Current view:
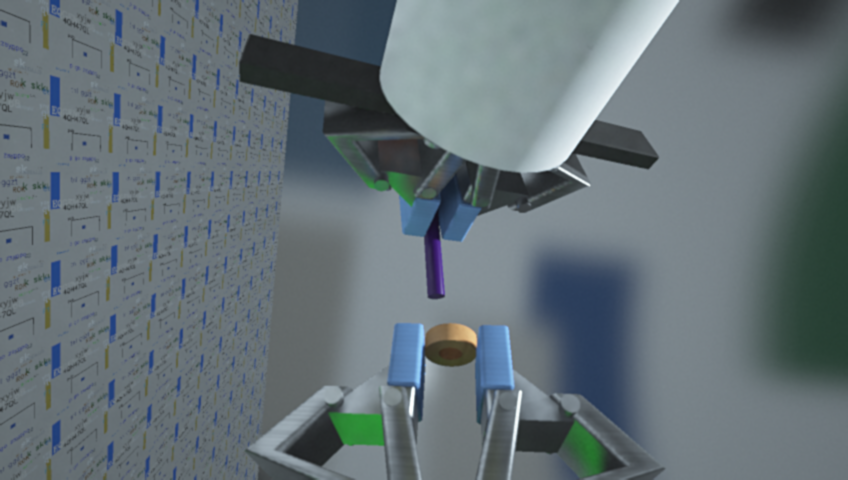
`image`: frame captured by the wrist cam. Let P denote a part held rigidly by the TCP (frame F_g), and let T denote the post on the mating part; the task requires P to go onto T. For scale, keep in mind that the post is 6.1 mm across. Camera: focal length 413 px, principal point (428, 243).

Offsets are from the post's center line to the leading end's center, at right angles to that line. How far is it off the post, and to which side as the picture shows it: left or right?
4 mm to the right
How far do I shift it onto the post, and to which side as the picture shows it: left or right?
4 mm to the left
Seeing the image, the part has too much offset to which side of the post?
The right
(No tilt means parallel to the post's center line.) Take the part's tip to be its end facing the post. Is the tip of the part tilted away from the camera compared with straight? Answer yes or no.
yes
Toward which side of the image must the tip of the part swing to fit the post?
Left
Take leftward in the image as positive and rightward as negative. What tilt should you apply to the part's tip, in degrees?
5°
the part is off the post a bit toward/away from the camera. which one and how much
toward, 3 mm
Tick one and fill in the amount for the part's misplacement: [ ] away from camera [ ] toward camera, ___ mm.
Toward camera, 3 mm
